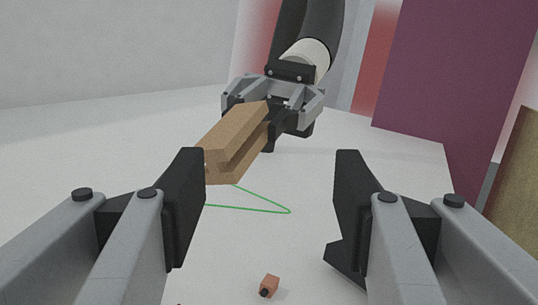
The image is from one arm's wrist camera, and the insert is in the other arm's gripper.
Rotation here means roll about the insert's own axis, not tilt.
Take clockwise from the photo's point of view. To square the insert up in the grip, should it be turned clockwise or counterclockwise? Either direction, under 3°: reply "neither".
Clockwise
